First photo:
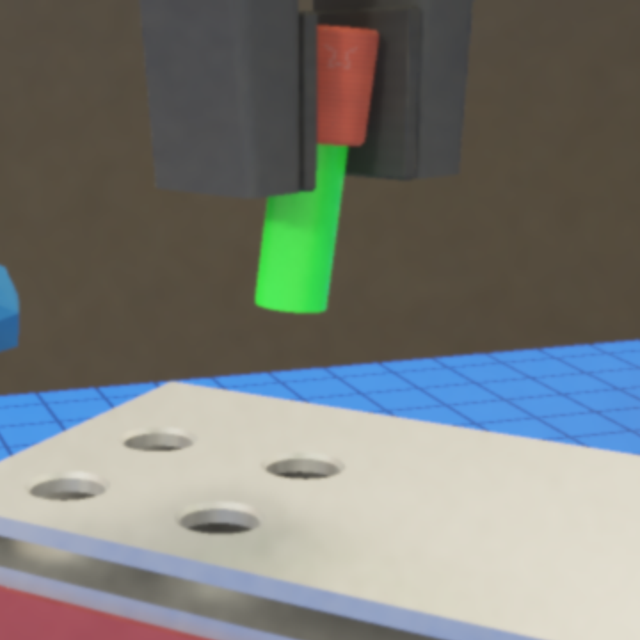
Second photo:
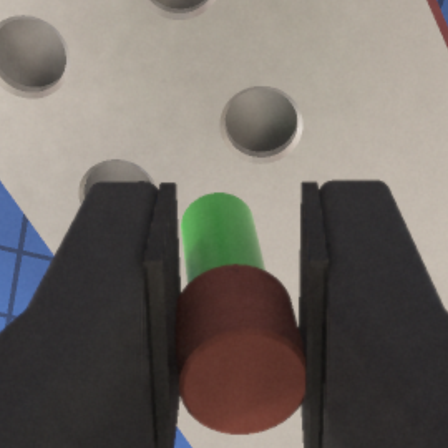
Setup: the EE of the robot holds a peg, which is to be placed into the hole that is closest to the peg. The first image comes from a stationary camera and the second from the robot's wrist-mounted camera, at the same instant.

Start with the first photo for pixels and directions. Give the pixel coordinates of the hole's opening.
x=302, y=465

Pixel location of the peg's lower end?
x=290, y=305

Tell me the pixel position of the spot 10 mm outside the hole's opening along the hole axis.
x=305, y=399

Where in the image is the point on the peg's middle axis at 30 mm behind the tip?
x=320, y=69

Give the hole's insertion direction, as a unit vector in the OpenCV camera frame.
[0.02, 0.90, 0.43]

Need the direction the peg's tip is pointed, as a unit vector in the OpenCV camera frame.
[-0.08, 0.92, 0.38]

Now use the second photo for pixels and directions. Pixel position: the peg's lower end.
x=217, y=225

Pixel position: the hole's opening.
x=261, y=125

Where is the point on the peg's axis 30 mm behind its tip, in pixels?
x=240, y=357

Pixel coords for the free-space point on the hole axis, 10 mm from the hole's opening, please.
x=261, y=153

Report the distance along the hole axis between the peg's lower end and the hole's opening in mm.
25 mm

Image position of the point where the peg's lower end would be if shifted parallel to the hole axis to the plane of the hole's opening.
x=222, y=147

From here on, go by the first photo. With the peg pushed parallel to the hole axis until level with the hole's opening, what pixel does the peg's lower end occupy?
x=284, y=479

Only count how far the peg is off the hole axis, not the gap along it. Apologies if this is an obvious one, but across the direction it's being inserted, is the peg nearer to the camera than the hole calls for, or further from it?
nearer

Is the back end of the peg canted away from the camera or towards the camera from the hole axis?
away

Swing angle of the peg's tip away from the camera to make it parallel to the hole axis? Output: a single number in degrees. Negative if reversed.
+4

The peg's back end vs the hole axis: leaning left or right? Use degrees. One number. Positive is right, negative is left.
+5

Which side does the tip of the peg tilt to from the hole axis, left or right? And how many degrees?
left, 5°

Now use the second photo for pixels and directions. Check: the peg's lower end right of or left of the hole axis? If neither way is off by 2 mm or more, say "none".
left

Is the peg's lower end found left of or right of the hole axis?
left
